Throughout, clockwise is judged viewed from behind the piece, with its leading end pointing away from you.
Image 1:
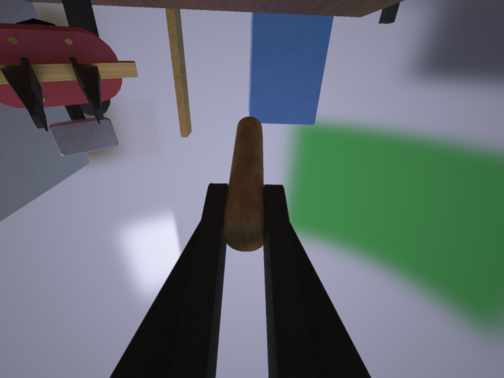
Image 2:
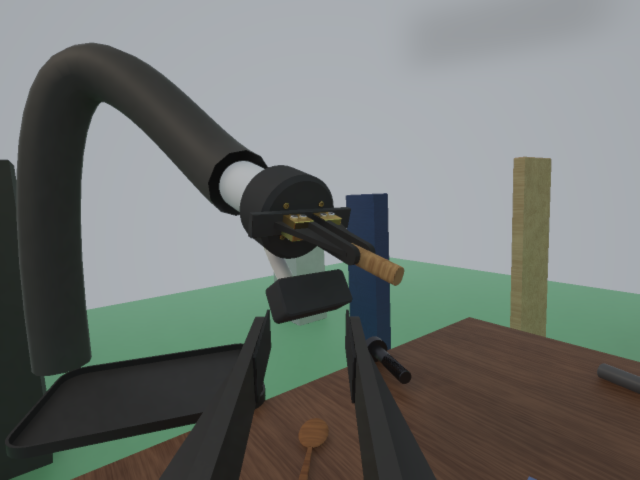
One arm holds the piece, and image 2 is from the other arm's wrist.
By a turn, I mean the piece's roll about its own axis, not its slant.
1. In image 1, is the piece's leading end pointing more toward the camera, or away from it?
Away

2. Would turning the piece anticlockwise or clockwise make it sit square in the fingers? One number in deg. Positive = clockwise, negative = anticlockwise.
8
